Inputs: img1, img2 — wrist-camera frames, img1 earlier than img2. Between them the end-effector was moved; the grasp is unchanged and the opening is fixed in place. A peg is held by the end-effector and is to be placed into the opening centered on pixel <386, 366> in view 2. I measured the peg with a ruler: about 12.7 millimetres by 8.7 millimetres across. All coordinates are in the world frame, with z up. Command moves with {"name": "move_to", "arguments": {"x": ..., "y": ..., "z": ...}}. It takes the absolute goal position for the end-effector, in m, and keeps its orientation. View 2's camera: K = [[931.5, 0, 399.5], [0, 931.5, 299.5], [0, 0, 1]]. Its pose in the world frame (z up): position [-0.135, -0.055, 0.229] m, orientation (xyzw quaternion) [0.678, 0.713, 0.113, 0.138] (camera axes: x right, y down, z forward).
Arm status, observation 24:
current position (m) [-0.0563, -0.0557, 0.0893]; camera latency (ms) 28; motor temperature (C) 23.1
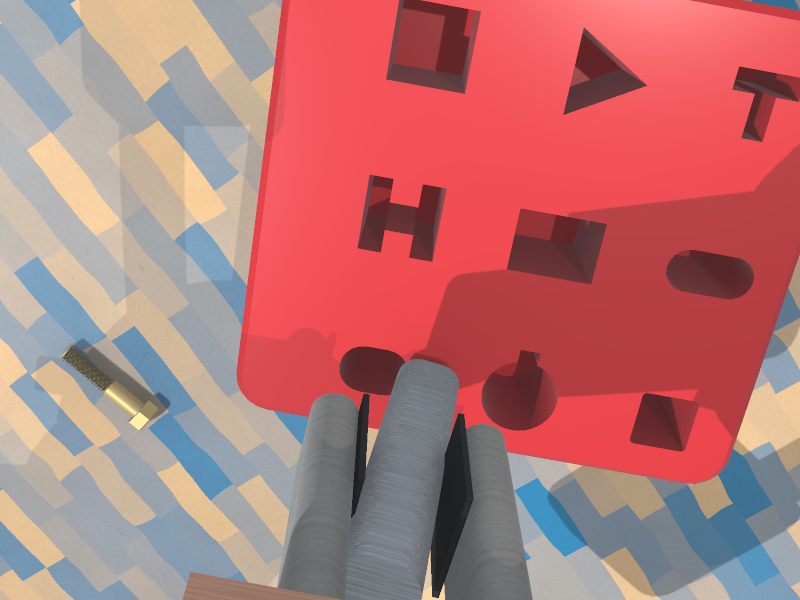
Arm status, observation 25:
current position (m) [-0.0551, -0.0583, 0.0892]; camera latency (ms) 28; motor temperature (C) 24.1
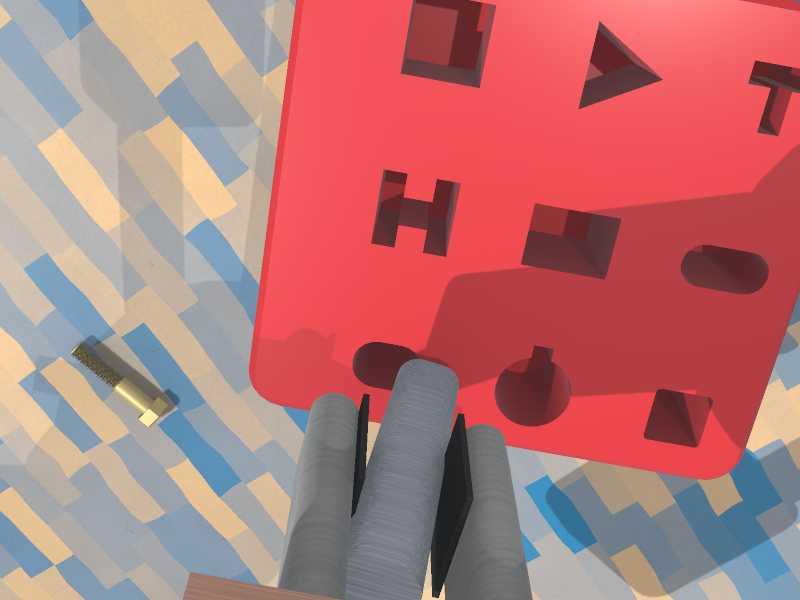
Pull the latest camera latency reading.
28 ms

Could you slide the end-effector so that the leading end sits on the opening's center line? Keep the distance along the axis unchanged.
{"name": "move_to", "arguments": {"x": -0.0559, "y": -0.0670, "z": 0.0892}}

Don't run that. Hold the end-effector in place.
{"name": "move_to", "arguments": {"x": -0.0551, "y": -0.0583, "z": 0.0892}}

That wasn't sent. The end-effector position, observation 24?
[-0.0563, -0.0557, 0.0893]
